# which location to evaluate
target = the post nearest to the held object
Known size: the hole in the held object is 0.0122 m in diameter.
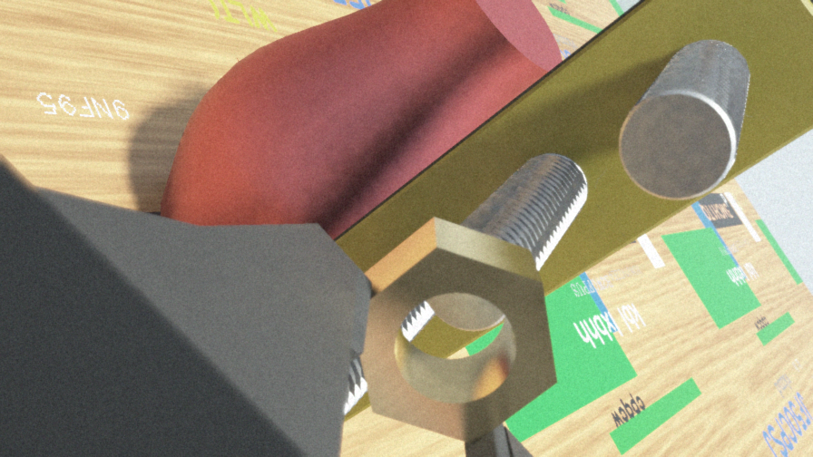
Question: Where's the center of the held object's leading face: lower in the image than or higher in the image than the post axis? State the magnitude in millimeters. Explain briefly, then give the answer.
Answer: Leading end at (451, 309), post at (465, 287)
Gap along the axis ≈ 5.9 mm
Pushed straight on, it lands at (467, 290)
Its miss has a component of 2.3 px toward the bottom of the picture
Scale that way ≈ 7.84 px/mm
Offset = 2.3 / 7.84 = 0.3 mm
Final answer: Lower, 0.3 mm
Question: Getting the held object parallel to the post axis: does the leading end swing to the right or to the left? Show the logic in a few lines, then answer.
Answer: Leading end at (451, 309)
10 mm back along its center line: (455, 348)
If it were straight, that would be at (418, 347)
The difference has a component of 34.7 px to the right
At about 9.42 px/mm, that's 34.7 / 9.42 = 3.7 mm
Its rear end leans asin(3.7 / 10) = 22° that way, so its leading end points to the left
Final answer: Right
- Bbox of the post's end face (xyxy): [420, 241, 513, 331]
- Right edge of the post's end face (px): (513, 294)
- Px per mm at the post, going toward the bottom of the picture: 7.8
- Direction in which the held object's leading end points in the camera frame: [0.00, -0.30, 0.96]
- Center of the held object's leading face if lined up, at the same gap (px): (449, 306)
